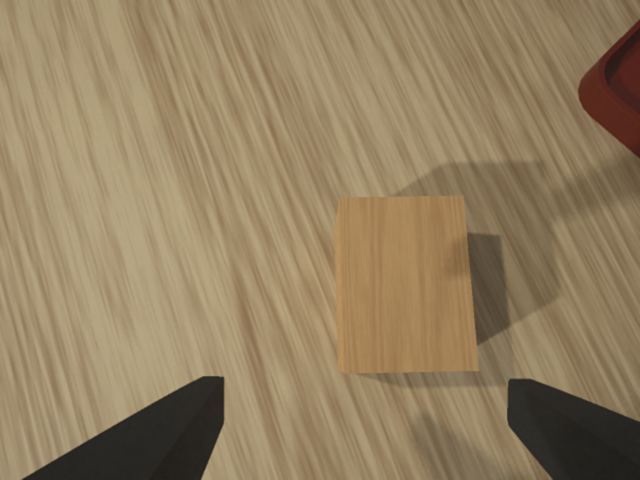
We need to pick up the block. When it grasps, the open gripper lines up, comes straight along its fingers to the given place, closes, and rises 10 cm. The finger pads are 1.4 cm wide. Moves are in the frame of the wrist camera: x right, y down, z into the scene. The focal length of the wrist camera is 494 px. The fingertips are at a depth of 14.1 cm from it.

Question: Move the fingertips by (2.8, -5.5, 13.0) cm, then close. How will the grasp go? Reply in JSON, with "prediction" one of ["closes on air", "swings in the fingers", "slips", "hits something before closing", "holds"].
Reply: {"prediction": "holds"}

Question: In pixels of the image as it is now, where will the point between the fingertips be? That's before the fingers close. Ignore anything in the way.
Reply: (394, 223)

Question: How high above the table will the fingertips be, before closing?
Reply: 4.1 cm

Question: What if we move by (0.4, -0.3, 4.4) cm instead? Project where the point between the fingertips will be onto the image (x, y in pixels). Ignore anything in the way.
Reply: (364, 353)

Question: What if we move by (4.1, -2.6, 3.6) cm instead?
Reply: (471, 296)

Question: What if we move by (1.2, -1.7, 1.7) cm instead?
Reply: (398, 328)
